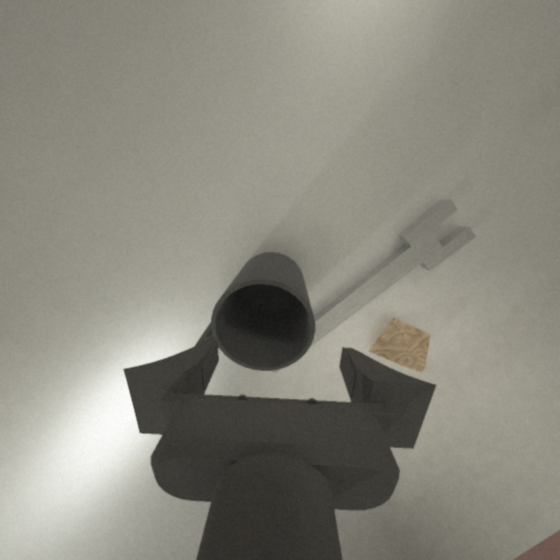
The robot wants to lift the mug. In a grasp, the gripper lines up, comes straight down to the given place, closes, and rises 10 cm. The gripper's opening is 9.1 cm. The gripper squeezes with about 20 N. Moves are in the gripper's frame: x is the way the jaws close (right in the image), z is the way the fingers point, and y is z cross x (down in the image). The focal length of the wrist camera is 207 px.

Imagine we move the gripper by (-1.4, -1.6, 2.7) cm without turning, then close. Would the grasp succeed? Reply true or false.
true
